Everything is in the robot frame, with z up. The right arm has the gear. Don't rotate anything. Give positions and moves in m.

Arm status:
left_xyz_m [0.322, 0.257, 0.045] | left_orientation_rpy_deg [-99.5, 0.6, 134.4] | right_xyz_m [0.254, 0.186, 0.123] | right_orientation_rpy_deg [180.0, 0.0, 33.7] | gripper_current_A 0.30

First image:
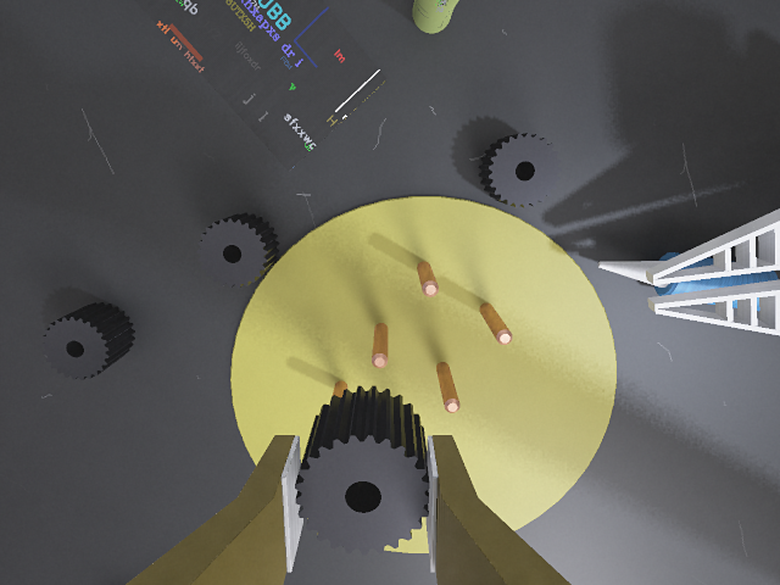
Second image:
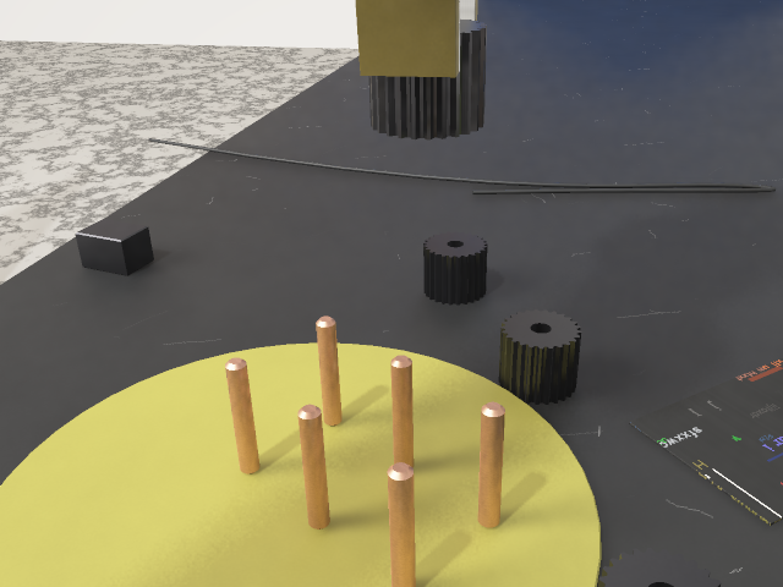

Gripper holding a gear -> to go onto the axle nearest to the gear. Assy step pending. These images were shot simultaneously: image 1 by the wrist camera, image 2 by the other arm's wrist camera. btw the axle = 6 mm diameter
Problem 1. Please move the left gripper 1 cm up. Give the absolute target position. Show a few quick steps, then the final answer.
Now at [0.322, 0.257, 0.045]
Move by [0.000, 0.000, 0.010]
x: 0.322 + 0.000 = 0.322
y: 0.257 + 0.000 = 0.257
z: 0.045 + 0.010 = 0.055
Answer: [0.322, 0.257, 0.055]
